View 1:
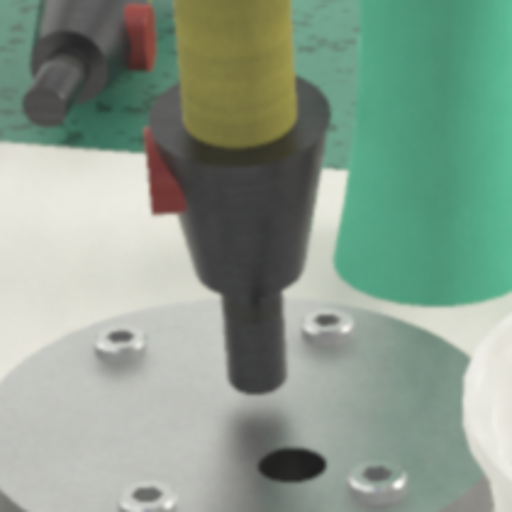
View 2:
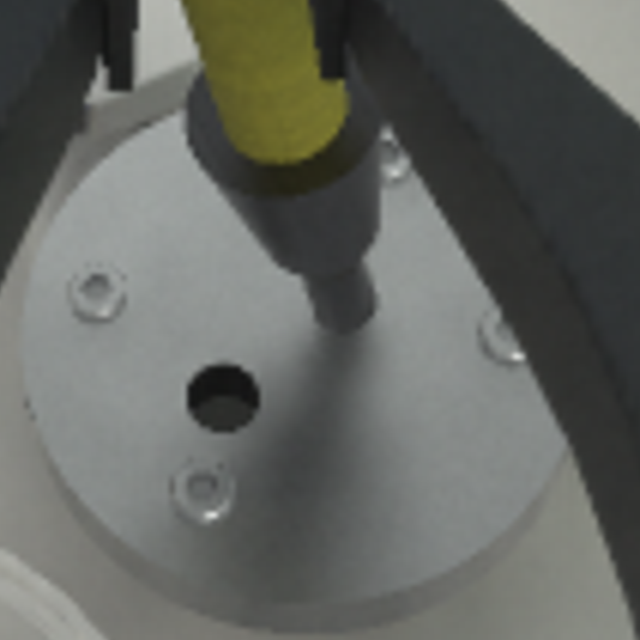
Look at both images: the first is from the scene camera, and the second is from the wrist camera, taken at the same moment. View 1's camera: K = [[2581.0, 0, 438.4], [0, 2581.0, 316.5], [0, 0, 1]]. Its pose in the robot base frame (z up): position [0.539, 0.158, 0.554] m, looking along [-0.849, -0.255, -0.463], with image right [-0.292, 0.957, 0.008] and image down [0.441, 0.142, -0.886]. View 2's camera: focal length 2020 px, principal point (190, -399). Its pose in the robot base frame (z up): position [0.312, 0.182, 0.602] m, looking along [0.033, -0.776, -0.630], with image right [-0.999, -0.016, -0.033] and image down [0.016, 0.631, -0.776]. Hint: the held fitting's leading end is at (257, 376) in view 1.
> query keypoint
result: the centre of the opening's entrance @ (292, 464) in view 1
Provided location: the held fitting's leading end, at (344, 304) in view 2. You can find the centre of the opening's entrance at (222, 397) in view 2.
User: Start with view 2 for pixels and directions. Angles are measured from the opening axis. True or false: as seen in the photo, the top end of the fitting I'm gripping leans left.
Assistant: True
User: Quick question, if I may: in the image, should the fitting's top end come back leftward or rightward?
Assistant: It should come back 10° rightward.
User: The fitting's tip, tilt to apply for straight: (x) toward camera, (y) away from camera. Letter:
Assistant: x
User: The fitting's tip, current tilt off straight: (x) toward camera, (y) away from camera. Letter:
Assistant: y
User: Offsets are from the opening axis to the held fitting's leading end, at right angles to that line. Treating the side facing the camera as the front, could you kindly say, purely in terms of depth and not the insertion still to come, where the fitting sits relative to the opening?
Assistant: Behind it
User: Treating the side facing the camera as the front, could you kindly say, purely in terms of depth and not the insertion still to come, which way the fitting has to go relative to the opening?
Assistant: Toward the front
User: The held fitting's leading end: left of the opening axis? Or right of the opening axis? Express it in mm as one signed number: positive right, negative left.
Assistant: 12.4
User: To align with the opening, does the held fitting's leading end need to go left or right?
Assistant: Left
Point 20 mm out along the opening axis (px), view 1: (288, 298)
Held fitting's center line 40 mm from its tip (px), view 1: (237, 72)
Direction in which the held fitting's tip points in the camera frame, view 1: [0.01, 0.79, 0.61]
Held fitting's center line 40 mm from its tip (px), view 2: (273, 72)
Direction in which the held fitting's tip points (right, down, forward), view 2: [0.21, 0.74, 0.64]
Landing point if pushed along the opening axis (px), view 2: (344, 319)
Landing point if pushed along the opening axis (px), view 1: (258, 397)
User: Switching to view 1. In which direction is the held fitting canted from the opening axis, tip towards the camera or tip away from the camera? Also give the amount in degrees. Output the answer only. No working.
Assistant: Away, 10°
